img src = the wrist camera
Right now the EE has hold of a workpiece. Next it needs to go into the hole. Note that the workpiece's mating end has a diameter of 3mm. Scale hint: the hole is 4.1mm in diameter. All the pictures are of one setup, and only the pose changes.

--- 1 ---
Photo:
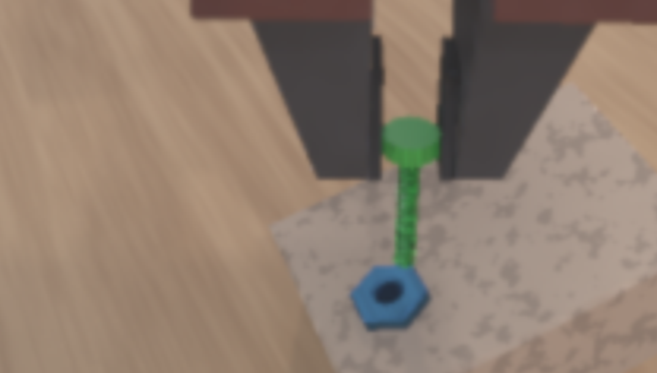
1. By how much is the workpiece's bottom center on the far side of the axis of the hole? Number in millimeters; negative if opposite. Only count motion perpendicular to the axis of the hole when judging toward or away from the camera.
0.0

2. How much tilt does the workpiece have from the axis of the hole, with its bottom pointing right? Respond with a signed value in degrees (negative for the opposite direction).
-17

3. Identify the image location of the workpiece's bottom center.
(404, 261)

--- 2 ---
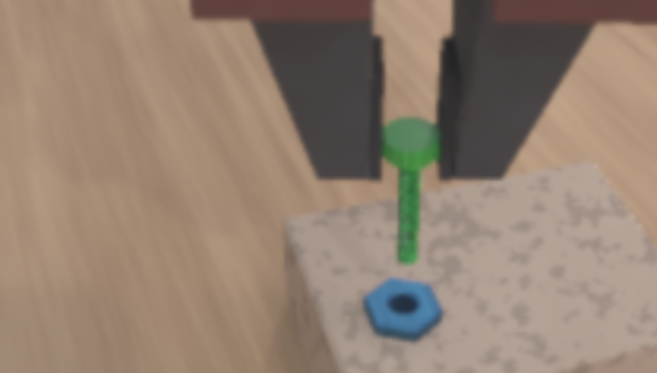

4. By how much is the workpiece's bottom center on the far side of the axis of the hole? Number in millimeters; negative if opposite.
0.3

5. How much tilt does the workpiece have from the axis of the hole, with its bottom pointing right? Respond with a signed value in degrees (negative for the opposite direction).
1

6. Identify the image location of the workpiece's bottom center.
(407, 258)

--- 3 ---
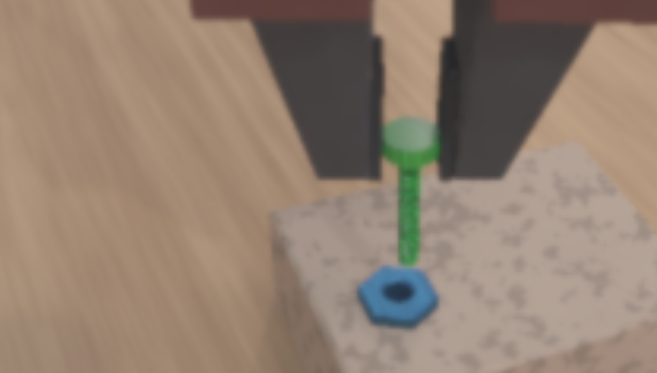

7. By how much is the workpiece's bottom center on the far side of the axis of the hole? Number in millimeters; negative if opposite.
0.7

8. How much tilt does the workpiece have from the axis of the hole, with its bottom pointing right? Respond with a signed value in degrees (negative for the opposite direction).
1

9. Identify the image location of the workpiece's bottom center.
(408, 259)

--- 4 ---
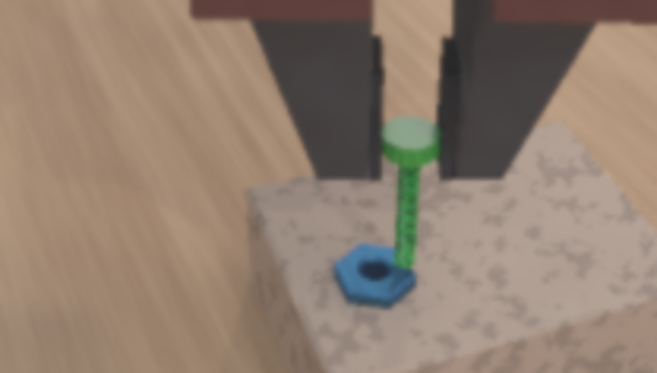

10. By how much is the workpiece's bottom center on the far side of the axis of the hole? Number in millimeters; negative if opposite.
1.4

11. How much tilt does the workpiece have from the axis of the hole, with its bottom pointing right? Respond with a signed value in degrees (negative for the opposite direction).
0

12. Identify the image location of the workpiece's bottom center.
(404, 261)

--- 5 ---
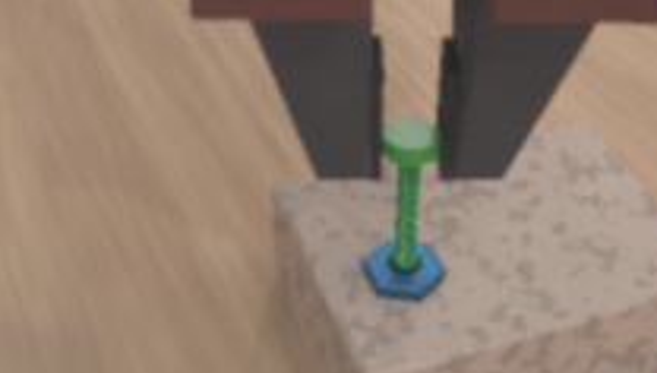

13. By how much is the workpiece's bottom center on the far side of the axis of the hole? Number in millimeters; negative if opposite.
0.0

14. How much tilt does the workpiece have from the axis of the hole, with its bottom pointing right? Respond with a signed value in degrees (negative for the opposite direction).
0

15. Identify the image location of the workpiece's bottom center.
(404, 261)

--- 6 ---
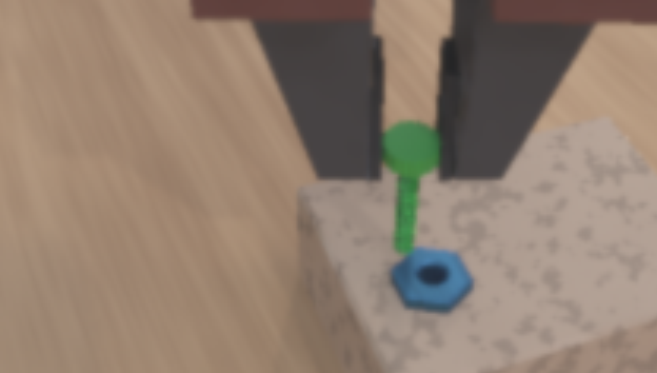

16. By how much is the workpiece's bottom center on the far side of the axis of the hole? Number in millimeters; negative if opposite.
3.7

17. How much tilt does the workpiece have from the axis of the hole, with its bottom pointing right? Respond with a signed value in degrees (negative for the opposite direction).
-1

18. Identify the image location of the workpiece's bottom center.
(403, 247)

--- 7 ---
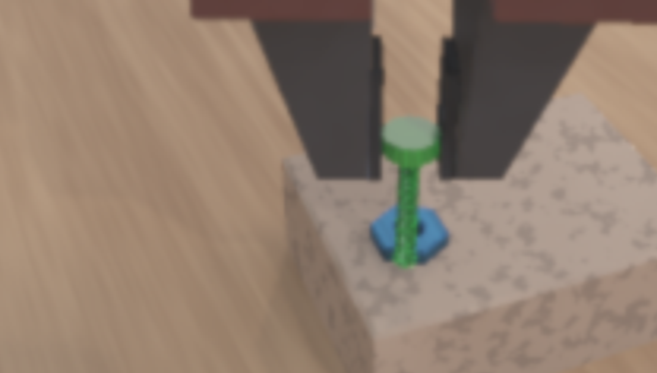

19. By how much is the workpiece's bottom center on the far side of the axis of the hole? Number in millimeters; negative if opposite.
-7.4

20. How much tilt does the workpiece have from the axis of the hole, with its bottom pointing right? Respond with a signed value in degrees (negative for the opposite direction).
-1

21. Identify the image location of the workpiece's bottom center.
(404, 261)

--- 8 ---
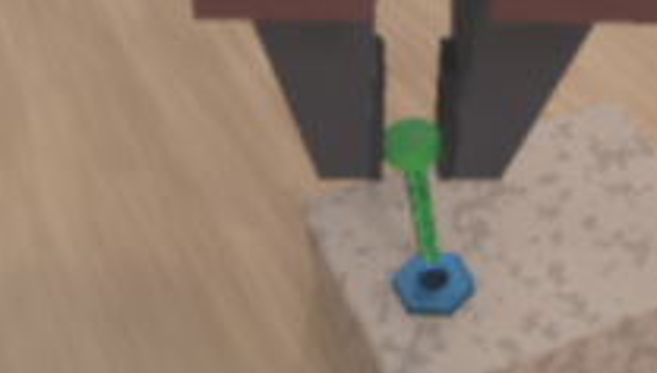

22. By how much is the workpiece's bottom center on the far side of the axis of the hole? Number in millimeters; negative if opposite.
3.0

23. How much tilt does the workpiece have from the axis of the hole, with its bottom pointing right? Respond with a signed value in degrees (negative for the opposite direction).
3

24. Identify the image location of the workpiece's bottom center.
(429, 255)
